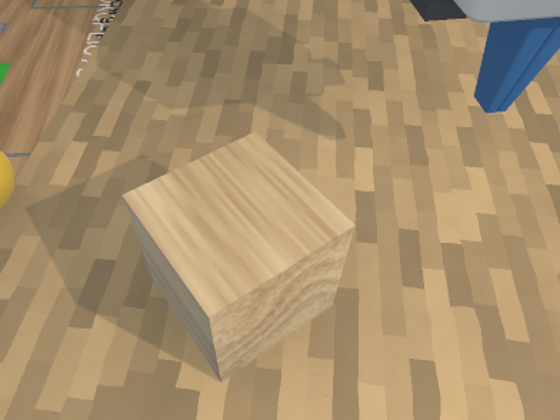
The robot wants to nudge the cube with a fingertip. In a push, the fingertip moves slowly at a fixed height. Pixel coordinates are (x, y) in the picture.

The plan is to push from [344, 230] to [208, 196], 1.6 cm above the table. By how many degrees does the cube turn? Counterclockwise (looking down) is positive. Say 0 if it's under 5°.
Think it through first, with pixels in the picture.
In the picture, it goes mostly left.
The center of mass is at [238, 256]. Projected to the push's height, it's at [239, 274].
The push's line passes above the center of mass.
Pushing left, above the center of mass, turns it counterclockwise.
Answer: 30
